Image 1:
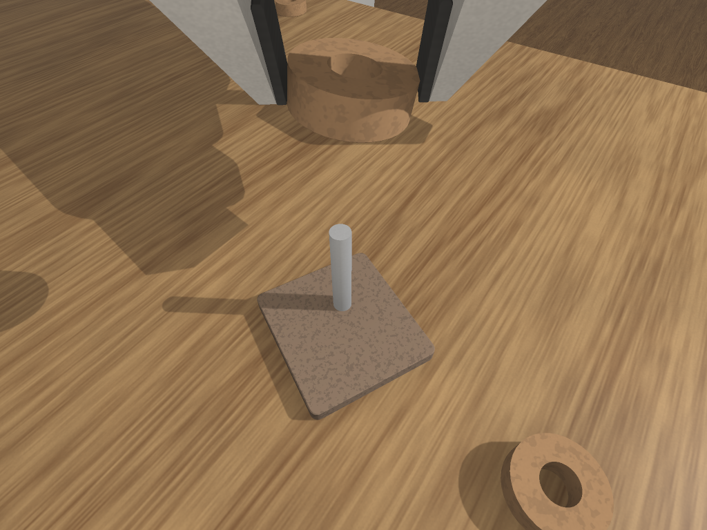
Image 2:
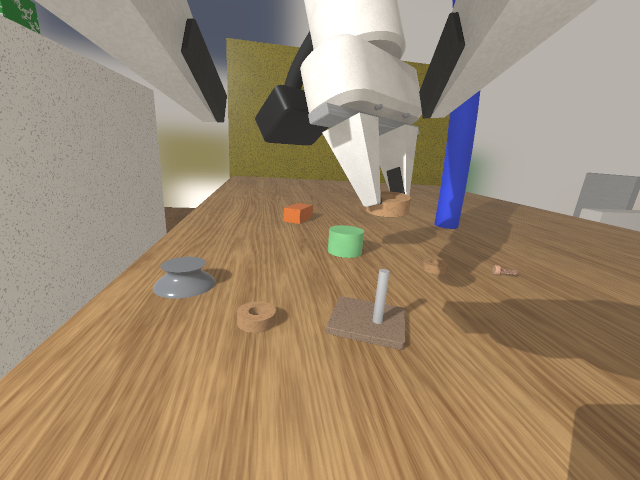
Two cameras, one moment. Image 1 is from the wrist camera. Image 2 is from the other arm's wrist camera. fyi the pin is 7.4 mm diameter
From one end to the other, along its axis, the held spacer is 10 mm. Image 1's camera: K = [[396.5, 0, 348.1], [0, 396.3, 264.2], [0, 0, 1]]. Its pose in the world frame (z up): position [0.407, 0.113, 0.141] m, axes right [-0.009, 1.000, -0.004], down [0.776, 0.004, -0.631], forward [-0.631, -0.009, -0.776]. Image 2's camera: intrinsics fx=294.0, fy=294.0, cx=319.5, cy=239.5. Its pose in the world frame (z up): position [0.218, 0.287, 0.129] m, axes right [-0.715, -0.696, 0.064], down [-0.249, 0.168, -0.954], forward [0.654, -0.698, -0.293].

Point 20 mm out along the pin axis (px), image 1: [338, 183]
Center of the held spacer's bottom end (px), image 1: [349, 108]
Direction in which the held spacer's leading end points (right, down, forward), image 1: [-0.13, 0.64, 0.76]
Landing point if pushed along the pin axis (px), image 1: [349, 237]
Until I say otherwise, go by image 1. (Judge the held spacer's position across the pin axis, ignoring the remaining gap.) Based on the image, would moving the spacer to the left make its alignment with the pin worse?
No
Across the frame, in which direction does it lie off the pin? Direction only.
right
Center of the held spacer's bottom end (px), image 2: [387, 210]
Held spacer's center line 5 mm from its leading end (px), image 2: [387, 203]
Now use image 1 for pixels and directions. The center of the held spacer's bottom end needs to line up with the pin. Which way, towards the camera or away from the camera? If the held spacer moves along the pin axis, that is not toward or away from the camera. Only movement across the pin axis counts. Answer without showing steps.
Away
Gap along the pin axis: 44 mm
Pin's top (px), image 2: [384, 270]
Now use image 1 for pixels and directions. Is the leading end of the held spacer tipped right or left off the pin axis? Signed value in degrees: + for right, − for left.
-8
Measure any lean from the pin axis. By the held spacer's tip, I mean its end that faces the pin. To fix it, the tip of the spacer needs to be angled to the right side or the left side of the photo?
It needs to be angled to the right side.
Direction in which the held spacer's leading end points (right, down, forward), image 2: [0.01, 0.92, 0.40]
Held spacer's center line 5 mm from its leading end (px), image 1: [352, 87]
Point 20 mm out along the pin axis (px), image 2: [388, 244]
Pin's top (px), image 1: [340, 231]
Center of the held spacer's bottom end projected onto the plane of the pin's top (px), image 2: [379, 270]
